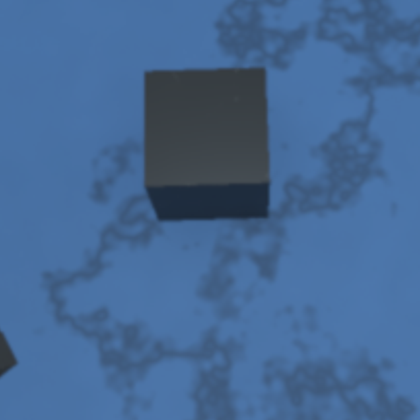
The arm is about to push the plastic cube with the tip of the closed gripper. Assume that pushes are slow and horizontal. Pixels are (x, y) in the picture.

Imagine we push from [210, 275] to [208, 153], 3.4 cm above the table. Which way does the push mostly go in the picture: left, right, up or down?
up

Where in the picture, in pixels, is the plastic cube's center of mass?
[209, 148]

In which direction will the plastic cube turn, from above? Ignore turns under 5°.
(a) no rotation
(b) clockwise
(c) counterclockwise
a
